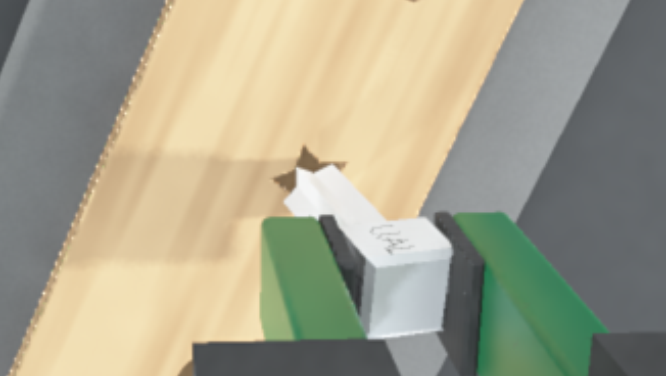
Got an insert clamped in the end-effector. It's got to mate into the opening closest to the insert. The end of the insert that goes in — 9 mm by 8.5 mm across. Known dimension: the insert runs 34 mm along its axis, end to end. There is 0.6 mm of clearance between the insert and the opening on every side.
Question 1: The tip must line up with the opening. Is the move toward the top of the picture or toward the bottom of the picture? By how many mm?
0.4 mm up
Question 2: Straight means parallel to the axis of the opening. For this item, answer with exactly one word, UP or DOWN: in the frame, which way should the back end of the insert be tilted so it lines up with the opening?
UP
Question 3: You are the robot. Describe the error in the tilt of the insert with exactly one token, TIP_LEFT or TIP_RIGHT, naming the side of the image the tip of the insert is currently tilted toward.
TIP_LEFT
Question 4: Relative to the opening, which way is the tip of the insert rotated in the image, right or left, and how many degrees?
Left, 12.6 degrees
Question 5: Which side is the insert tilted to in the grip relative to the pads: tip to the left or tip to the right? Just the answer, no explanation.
Left
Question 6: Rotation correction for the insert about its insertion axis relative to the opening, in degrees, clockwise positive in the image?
+24.4
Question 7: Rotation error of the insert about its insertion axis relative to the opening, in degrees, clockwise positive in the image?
-24.4
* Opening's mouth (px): [311, 183]
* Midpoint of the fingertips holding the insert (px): [381, 267]
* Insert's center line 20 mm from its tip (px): [366, 250]
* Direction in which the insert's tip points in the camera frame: [-0.25, -0.46, 0.85]
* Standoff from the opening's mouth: 2.8 mm
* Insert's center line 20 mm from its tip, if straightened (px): [336, 222]
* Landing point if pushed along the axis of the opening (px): [309, 185]
